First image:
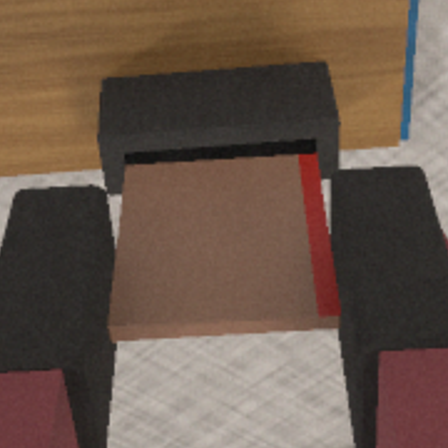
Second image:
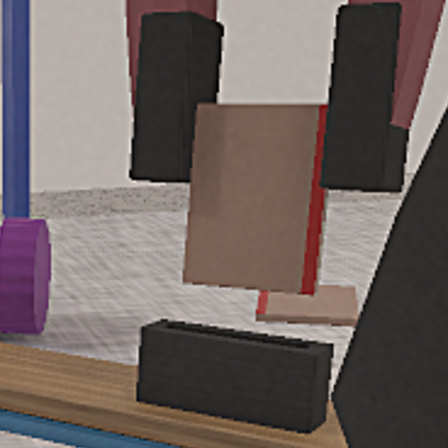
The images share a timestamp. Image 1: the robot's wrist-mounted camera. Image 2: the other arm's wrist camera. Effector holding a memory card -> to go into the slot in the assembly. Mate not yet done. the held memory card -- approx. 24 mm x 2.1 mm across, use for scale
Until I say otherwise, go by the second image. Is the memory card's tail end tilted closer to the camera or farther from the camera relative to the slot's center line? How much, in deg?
Farther, 6 degrees
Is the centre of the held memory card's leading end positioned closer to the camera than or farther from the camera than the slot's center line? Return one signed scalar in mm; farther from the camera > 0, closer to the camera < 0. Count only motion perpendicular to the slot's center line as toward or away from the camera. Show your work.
The second image: leading end at (248, 289), slot at (235, 335)
The first image: leading end at (221, 165), slot at (220, 157)
Let g be the gap along the axis, d the offset away from the second image's camera, and s the offset to the right in the second image
s ≈ 1.5 mm
In the second image it looks 8.4 mm out along the axis: 0.98 g + 0.21 d = 8.4
In the first image it looks 1.0 mm out along the axis: 0.6 g - 0.76 d - 0.26 s = 1.0
Solving: g = 7.7 mm, d = 4.2 mm
Answer: +4.2
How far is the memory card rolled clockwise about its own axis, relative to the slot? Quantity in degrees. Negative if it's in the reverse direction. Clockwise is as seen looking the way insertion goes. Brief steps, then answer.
Across its leading end, its midline runs from (184, 283) to (316, 295)
Matched to the slot, that would run from (184, 283) to (316, 295)
So it's rolled about 0°
Answer: 0
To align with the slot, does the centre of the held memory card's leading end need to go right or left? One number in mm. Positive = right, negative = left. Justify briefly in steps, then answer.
Leading end at (248, 289), slot at (235, 335)
Gap along the axis ≈ 7.7 mm
Pushed straight in, it lands at (244, 331)
Its miss has a component of 8.7 px right
Scale that way ≈ 5.83 px/mm
Offset = 8.7 / 5.83 = 1.5 mm
Answer: -1.5
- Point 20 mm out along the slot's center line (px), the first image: (228, 257)
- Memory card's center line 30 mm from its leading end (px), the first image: (224, 316)
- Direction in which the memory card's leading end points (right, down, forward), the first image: [-0.01, -0.62, 0.78]
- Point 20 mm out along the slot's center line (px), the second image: (245, 221)
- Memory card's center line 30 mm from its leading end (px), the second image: (264, 115)
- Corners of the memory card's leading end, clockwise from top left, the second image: (181, 283), (186, 282), (317, 295), (314, 295)
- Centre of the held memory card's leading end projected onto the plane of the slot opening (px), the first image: (218, 130)
